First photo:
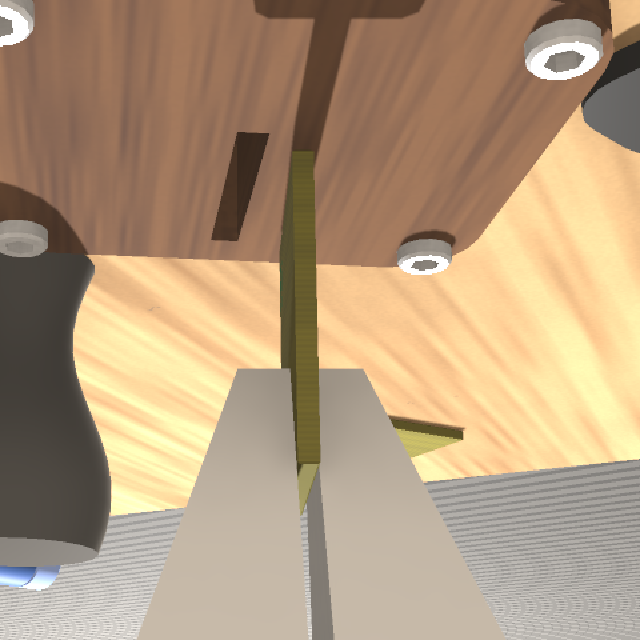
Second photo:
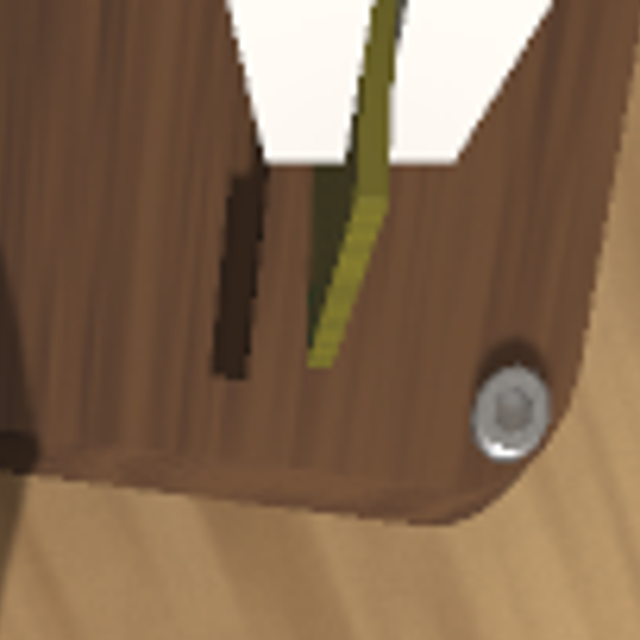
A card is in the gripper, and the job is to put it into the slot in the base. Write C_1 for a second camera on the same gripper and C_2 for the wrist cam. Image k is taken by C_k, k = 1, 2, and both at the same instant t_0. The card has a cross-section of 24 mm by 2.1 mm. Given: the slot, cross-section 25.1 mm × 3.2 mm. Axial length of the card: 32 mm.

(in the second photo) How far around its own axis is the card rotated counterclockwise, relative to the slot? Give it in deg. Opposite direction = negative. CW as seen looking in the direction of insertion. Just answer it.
+6
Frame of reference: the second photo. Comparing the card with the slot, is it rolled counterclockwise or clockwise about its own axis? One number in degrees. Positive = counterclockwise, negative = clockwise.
+6
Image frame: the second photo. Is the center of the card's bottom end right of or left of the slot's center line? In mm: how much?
6 mm right
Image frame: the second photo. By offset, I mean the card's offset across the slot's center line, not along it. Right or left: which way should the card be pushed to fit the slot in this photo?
It should be pushed to the left.
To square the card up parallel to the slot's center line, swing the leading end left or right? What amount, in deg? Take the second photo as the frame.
0°
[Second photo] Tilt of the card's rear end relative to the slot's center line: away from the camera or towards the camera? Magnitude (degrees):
0°
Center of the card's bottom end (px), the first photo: (294, 204)
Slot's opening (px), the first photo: (237, 191)
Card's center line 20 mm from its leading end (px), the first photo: (298, 380)
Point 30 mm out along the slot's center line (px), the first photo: (239, 459)
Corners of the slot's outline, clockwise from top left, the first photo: (237, 131), (269, 133), (237, 241), (210, 240)
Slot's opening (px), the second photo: (247, 193)
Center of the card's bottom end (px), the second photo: (324, 188)
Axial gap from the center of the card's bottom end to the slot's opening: 1 mm
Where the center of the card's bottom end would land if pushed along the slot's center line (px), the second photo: (322, 196)
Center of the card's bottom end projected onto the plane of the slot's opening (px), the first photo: (294, 192)
